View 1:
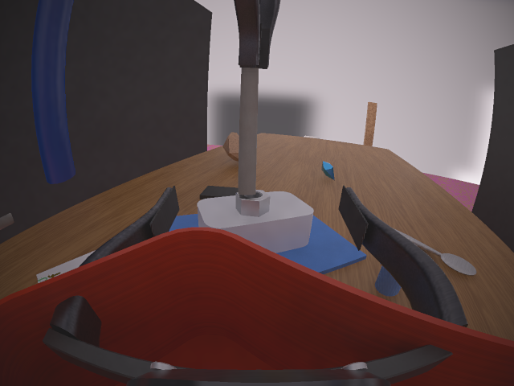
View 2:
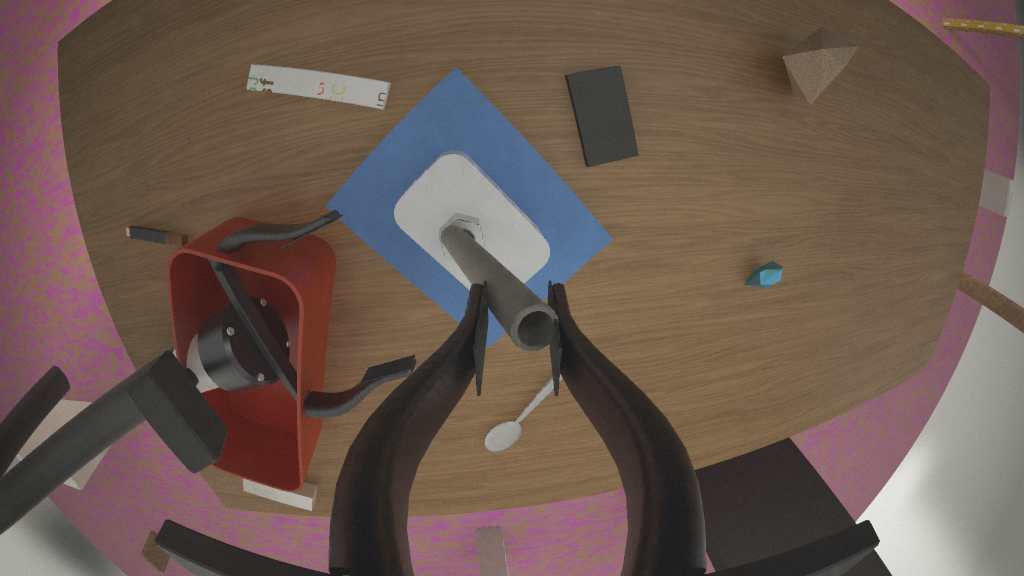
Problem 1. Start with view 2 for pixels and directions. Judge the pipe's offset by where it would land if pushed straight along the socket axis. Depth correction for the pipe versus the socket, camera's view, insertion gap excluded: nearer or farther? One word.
farther
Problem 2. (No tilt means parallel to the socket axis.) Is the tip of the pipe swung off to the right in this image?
No.
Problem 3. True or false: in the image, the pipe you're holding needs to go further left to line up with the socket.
False
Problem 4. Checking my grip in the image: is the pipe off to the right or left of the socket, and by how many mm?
Left, 5.0 mm
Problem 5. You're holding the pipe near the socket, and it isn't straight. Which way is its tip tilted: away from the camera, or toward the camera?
away
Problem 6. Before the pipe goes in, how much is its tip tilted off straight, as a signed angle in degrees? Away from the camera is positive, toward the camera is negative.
+6.4°
